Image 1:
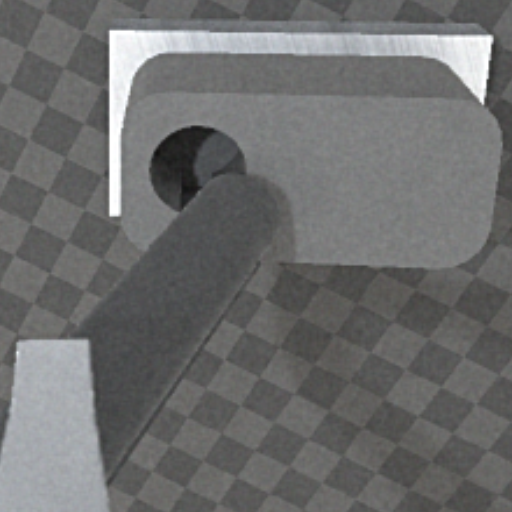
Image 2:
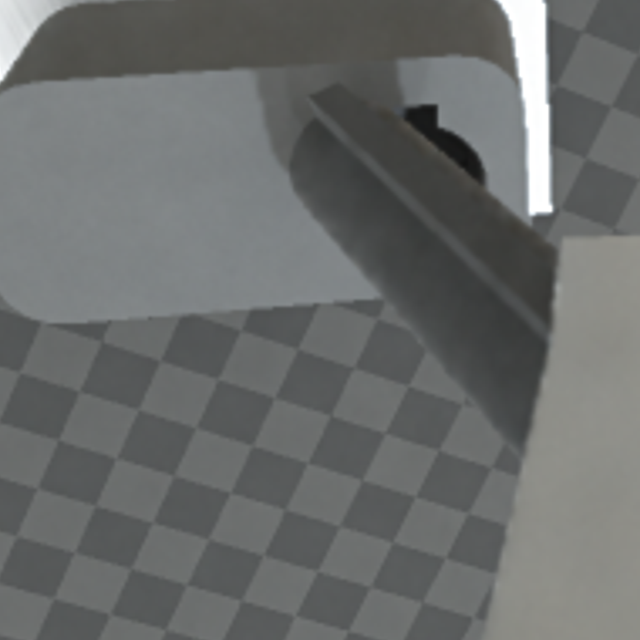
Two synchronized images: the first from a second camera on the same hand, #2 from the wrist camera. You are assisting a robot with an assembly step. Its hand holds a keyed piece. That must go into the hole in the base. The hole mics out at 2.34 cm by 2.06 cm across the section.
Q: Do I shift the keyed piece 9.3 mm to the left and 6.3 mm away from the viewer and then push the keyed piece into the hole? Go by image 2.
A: No. That move goes the wrong way. Swing the keyed piece's rear end 21 degrees to the left and 6 degrees away from the viewer, pivoting on its tip. Twist it 16 degrees clockwise, as seen from its rear end. Move the keyed piece 9.3 mm to the right and 6.3 mm away from the viewer. Then guide it straight in.
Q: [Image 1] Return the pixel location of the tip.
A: (238, 213)
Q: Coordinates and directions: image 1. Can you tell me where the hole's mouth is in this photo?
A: (197, 171)
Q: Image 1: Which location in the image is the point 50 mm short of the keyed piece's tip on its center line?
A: (139, 336)
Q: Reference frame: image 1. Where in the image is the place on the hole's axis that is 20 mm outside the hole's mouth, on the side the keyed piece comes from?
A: (197, 209)
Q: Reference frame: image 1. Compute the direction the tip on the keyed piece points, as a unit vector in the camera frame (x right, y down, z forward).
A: [0.47, -0.36, 0.81]
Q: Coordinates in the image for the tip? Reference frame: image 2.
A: (352, 161)
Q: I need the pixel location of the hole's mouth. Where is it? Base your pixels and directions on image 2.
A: (416, 188)
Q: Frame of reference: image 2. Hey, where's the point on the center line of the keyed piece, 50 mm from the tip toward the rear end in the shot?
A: (495, 303)
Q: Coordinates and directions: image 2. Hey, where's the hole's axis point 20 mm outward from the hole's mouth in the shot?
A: (416, 256)
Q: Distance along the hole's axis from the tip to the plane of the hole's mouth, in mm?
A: 4.6 mm
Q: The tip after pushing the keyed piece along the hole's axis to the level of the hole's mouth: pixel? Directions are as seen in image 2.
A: (353, 147)
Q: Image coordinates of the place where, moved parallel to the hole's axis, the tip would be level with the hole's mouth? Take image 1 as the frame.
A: (237, 204)
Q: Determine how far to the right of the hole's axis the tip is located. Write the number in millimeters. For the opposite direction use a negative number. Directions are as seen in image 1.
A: 8.0
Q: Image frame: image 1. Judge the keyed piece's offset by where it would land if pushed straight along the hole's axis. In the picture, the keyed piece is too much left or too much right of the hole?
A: Too much right
